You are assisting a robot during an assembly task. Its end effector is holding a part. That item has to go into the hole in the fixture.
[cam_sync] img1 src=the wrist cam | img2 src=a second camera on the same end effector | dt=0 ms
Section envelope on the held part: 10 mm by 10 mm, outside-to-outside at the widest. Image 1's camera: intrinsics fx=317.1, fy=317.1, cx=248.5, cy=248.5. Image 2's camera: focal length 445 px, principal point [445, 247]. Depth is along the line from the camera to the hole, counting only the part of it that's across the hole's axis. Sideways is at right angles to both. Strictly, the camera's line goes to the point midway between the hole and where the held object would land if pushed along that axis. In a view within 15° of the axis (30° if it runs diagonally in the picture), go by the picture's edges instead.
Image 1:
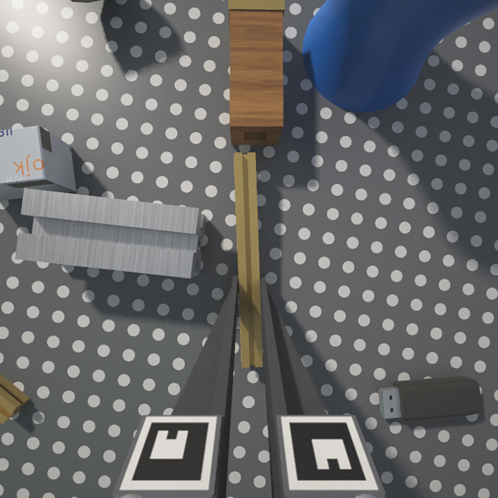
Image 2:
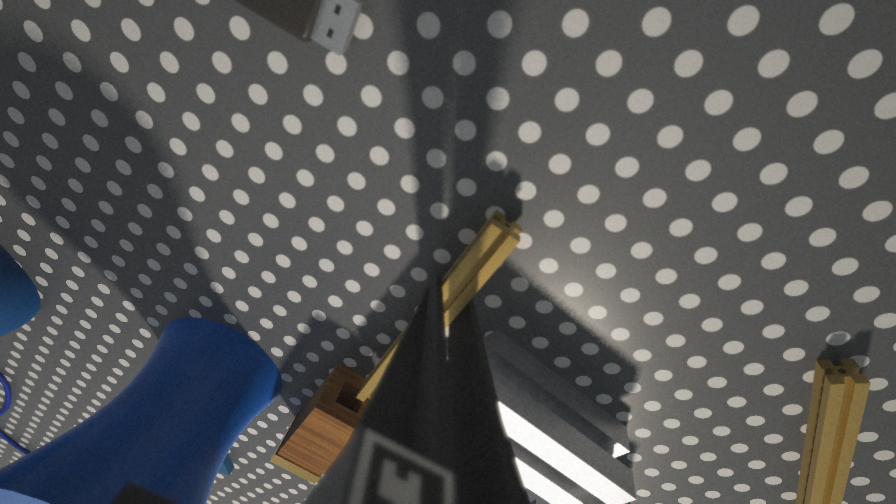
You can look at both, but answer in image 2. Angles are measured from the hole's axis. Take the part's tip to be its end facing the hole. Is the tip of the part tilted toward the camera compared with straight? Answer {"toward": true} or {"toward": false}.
{"toward": true}

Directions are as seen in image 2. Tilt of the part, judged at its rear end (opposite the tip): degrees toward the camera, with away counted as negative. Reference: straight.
-2°

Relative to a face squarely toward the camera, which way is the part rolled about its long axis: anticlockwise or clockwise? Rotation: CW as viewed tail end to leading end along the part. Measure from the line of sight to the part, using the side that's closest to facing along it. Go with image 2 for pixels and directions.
Anticlockwise

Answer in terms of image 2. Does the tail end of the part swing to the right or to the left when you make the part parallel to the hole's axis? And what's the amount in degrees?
Right, 3 degrees

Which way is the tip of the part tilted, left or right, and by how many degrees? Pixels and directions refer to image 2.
Right, 3 degrees
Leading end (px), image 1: [244, 155]
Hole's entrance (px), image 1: [255, 136]
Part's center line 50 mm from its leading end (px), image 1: [247, 258]
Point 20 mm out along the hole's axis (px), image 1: [255, 177]
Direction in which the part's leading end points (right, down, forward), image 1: [-0.04, -1.00, -0.04]
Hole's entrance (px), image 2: [351, 397]
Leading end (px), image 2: [370, 394]
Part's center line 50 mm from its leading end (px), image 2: [426, 325]
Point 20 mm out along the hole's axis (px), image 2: [370, 375]
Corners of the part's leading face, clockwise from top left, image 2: [364, 379], [384, 391], [376, 409], [356, 397]
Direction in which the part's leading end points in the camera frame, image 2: [-0.50, 0.68, 0.54]
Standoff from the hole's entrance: 9.3 mm
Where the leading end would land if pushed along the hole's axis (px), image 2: [361, 403]
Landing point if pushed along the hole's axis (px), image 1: [244, 136]
